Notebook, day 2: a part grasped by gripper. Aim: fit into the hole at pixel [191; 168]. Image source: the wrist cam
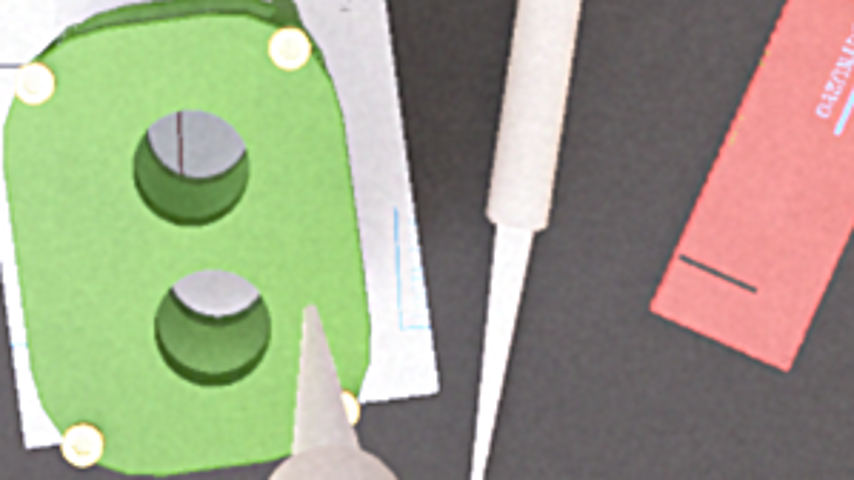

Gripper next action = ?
Tilt the part's back end 3° toward the top of the picture, pivoting on its tip. Move the part 13.8 mm to the left and 11.3 mm toward the top of the picture. Then push it straight in.
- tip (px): (311, 311)
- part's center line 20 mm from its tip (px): (317, 373)
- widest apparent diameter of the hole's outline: 118 px
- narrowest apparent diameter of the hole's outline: 117 px
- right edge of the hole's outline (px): (250, 168)
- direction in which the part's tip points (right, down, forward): [0.00, -0.06, 1.00]
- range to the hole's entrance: 23.0 cm
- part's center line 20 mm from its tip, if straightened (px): (317, 361)
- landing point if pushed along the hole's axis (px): (304, 261)
